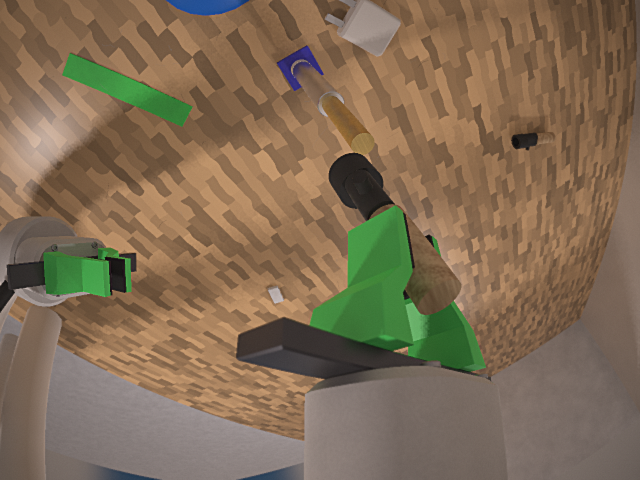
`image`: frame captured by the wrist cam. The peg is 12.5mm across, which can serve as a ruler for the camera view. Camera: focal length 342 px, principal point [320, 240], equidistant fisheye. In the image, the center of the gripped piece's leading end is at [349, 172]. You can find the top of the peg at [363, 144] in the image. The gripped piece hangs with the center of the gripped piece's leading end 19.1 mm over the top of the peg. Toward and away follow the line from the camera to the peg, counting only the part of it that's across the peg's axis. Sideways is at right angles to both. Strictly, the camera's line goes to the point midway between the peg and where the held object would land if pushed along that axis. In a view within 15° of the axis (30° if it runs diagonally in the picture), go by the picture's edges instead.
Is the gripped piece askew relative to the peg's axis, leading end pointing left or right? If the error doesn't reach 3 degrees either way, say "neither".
left
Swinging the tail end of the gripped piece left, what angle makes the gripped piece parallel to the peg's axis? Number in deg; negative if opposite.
+4
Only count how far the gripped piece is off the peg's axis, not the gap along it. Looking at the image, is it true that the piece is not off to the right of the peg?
Yes
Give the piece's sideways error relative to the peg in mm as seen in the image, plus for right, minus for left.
-13 mm
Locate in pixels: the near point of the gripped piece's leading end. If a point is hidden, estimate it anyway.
[338, 157]
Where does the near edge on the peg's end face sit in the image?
[357, 135]
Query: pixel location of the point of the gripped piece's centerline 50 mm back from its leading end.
[401, 242]
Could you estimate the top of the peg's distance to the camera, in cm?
17.4 cm
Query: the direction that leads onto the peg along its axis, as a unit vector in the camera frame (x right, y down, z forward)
[-0.23, -0.65, 0.72]
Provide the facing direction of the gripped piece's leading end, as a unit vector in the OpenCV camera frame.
[-0.30, -0.63, 0.72]
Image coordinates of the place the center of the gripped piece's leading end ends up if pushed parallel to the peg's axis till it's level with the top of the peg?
[337, 153]
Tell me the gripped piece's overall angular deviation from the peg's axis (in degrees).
4 degrees
